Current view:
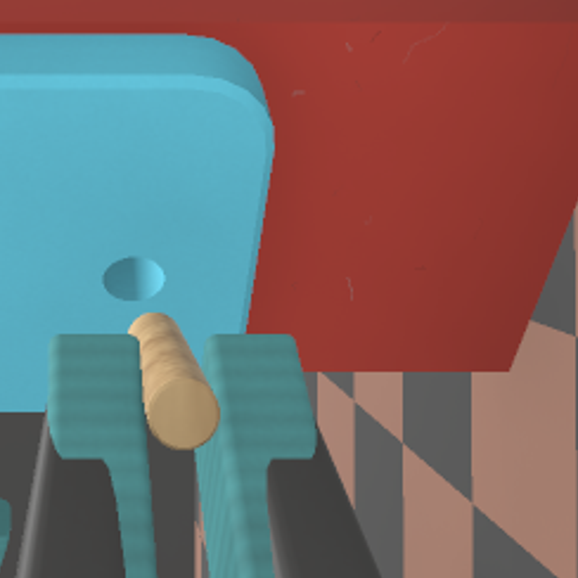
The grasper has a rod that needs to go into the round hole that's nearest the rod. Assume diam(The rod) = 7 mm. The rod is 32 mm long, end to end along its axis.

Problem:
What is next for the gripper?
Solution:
Swing the rod's back end 4 degrees to the left and 35 degrees away from the viewer, pivoting on its tip. Shift the rod 2.1 mm to the left and 1.9 mm away from the viewer. Then slide it straight in.
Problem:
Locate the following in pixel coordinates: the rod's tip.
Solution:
(154, 338)
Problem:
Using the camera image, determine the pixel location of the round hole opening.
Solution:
(133, 279)
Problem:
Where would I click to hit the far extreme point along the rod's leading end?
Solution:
(157, 365)
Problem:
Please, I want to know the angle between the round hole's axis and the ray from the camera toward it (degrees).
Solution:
45 degrees
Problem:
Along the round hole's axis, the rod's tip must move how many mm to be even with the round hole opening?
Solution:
12.8 mm
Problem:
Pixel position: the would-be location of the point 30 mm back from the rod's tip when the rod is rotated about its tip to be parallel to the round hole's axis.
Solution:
(174, 558)
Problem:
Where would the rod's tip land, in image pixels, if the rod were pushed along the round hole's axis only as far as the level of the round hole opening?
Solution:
(147, 268)
